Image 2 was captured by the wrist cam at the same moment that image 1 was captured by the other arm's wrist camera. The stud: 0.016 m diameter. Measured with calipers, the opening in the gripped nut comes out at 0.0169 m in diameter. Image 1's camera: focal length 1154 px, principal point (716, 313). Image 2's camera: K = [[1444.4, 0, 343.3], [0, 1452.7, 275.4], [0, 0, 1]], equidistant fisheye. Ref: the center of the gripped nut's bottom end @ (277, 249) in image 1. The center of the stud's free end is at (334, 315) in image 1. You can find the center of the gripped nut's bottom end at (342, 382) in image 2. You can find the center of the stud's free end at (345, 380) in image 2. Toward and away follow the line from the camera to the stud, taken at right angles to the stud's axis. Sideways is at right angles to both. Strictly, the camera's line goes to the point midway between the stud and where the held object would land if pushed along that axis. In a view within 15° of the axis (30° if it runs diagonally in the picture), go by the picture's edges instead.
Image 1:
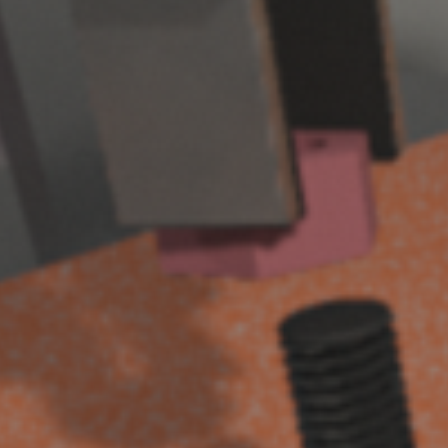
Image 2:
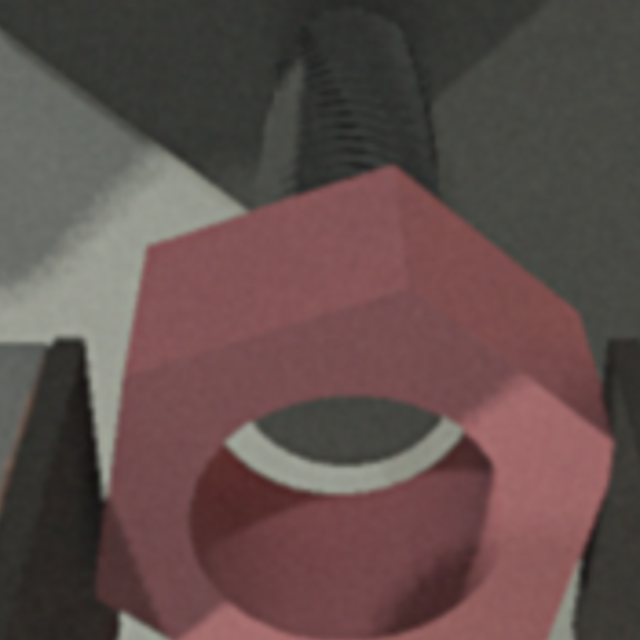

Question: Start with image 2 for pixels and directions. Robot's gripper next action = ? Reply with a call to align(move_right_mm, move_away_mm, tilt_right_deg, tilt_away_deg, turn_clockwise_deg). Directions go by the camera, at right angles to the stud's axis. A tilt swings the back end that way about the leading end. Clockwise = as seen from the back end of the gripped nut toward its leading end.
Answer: align(0.2, 6.3, -2, -1, 0)
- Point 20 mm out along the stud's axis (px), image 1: (307, 173)
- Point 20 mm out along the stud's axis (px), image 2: (341, 574)
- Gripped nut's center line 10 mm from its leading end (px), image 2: (347, 485)
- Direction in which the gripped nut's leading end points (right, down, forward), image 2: [-0.03, -0.50, 0.87]
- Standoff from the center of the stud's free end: 1.0 cm
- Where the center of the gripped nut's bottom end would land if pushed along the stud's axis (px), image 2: (344, 301)
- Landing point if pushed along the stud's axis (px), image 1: (291, 316)
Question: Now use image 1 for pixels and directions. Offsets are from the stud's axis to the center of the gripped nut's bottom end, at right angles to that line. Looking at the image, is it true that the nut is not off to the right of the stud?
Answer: Yes
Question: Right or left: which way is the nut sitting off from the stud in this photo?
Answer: left
